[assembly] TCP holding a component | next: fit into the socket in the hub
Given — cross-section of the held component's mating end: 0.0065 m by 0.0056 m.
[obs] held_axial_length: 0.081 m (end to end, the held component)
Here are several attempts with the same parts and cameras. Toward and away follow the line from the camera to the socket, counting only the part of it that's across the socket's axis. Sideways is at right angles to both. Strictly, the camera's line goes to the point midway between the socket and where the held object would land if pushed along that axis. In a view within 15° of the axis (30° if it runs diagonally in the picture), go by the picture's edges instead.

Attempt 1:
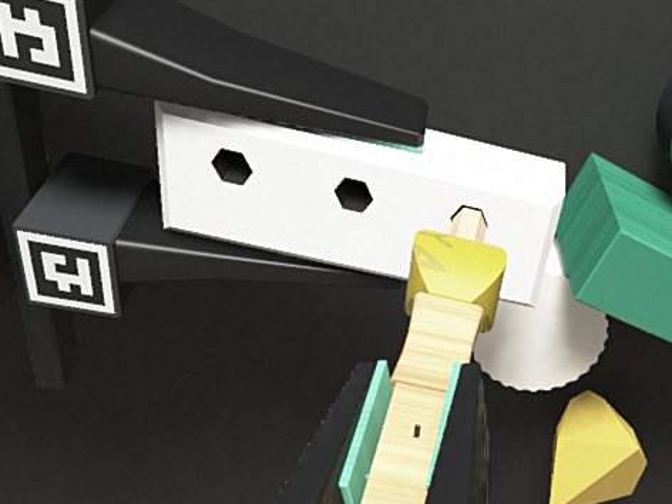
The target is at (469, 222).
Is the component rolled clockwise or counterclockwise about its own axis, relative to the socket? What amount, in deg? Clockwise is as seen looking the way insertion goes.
counterclockwise, 0.4°

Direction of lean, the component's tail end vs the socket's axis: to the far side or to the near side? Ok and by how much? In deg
far side, 1.1°
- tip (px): (470, 222)
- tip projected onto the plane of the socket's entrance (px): (471, 214)

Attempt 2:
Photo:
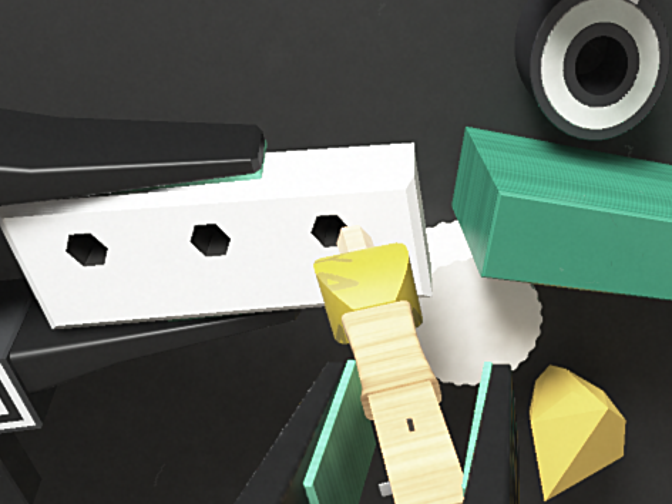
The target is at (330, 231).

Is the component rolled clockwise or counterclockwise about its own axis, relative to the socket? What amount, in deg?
counterclockwise, 2.6°

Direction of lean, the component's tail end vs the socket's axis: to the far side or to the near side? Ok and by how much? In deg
near side, 4.0°
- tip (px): (353, 239)
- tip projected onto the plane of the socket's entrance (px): (353, 237)

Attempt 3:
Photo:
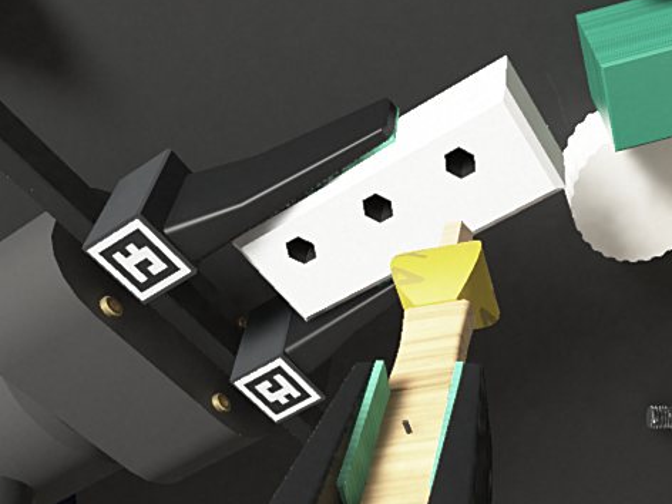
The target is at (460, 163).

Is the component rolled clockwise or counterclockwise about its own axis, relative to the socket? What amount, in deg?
clockwise, 18.3°

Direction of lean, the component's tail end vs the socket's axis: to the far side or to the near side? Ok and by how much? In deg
near side, 5.3°
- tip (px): (457, 234)
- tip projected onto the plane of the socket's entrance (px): (465, 157)

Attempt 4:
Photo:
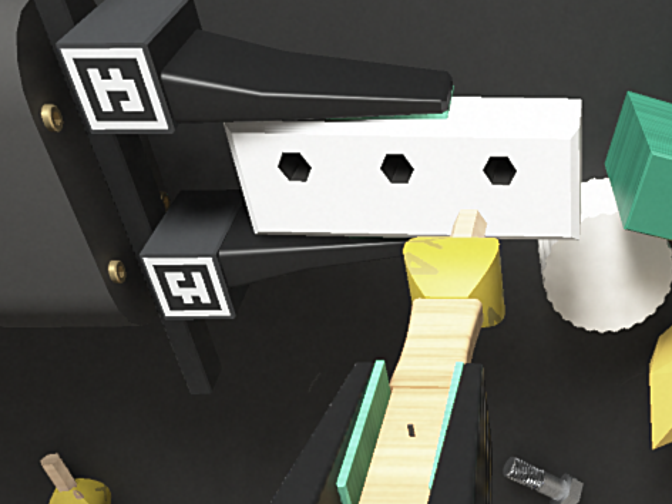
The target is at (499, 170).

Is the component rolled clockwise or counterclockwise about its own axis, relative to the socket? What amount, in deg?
counterclockwise, 0.8°

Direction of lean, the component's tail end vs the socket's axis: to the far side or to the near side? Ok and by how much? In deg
0.0°
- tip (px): (470, 222)
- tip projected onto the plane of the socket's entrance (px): (485, 160)

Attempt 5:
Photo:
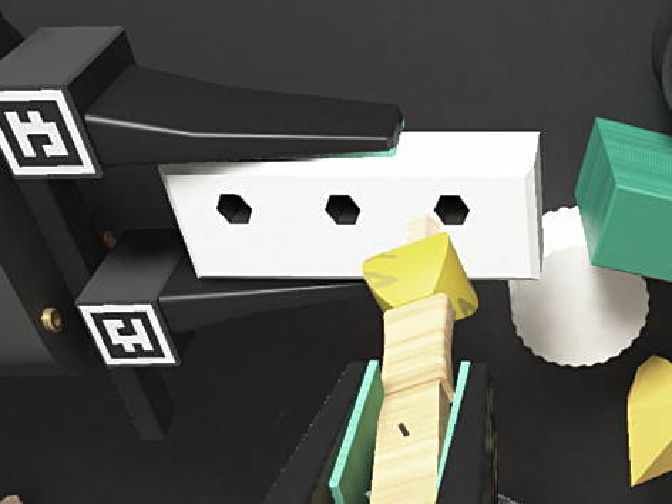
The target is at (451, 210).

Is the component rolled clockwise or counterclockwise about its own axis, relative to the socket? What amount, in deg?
counterclockwise, 16.1°

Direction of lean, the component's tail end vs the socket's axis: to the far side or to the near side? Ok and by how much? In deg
near side, 4.0°
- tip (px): (424, 228)
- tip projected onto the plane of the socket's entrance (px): (432, 202)

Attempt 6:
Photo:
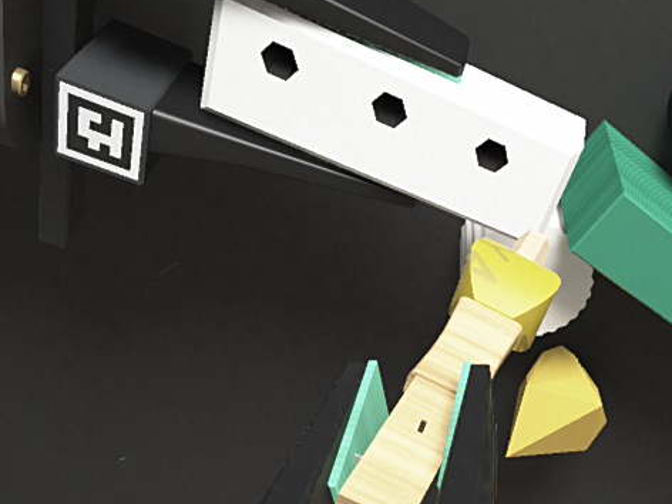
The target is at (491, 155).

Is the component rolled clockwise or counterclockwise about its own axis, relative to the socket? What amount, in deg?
counterclockwise, 1.1°

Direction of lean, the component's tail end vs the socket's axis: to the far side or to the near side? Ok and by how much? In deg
near side, 1.6°
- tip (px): (534, 244)
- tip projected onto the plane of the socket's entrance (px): (543, 182)

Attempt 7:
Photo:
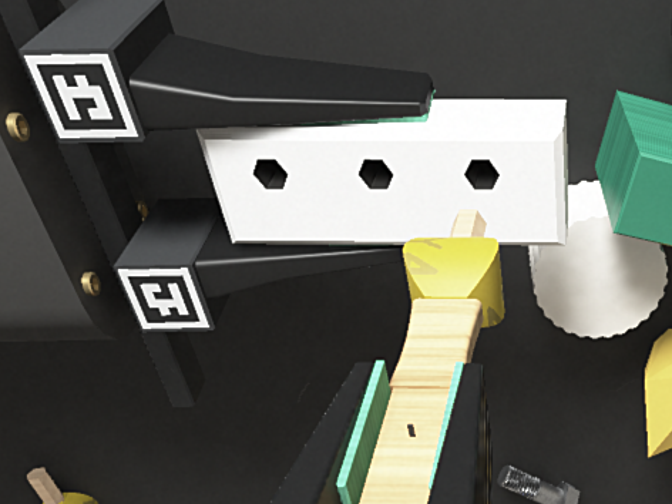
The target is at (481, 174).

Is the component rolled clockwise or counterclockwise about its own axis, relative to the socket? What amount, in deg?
0.0°

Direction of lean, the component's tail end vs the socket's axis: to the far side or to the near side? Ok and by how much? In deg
0.0°
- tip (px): (470, 222)
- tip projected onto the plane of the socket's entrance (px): (481, 174)

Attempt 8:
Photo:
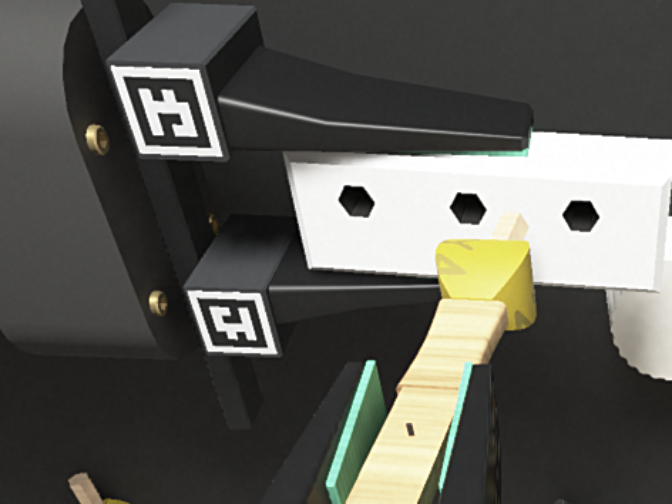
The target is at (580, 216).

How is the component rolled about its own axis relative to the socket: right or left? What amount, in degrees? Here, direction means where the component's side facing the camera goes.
left, 4.2°
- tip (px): (513, 225)
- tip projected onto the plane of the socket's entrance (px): (516, 212)
